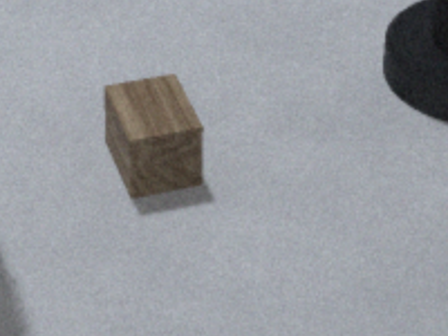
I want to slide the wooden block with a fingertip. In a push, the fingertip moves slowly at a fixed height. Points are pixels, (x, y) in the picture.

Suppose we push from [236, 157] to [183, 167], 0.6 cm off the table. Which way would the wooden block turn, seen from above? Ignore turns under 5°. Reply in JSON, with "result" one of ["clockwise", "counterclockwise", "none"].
{"result": "clockwise"}
